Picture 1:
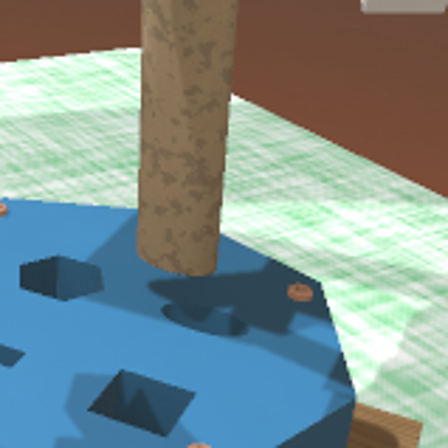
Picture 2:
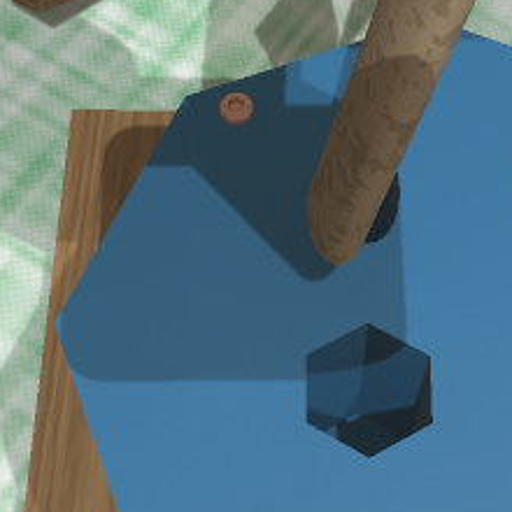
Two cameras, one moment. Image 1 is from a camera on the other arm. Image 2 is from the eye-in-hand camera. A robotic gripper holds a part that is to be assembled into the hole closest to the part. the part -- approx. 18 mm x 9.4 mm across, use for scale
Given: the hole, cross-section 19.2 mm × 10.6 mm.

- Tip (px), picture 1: (176, 261)
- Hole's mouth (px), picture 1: (204, 319)
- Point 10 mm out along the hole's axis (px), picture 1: (210, 277)
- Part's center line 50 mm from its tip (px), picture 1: (187, 44)
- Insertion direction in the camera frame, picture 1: [-0.06, 0.90, 0.44]
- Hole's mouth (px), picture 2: (366, 190)
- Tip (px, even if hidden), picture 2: (337, 213)
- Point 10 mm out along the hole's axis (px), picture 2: (369, 157)
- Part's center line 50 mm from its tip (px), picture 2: (420, 9)
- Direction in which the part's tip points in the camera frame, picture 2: [-0.20, 0.48, 0.85]
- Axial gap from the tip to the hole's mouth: 0.89 cm
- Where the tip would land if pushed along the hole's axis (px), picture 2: (335, 241)
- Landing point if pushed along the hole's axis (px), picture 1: (171, 297)
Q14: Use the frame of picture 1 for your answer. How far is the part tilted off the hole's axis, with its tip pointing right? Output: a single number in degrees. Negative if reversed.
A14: 2.9
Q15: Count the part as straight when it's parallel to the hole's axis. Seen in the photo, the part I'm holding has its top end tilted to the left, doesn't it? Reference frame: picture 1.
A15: Yes
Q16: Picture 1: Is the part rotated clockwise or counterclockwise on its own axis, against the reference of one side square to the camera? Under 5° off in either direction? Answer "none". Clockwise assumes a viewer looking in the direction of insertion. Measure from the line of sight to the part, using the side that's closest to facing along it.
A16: Clockwise
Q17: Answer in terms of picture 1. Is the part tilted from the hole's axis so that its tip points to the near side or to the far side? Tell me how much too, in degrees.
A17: Far side, 9.3°
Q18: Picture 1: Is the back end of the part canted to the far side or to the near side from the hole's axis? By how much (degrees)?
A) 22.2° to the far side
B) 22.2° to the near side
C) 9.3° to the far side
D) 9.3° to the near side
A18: D
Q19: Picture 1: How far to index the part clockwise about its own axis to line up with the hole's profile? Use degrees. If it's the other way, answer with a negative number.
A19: -1.2
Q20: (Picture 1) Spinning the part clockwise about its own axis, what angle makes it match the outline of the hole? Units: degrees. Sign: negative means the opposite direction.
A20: -1.2
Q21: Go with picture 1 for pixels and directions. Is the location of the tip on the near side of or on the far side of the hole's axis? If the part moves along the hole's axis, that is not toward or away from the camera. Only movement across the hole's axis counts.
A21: Far side
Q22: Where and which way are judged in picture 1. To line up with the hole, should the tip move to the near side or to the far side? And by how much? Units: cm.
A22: Near side, 0.74 cm
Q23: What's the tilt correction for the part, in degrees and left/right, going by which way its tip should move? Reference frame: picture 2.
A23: 9.7° right
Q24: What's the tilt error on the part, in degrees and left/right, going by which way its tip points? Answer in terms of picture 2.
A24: 9.7° left
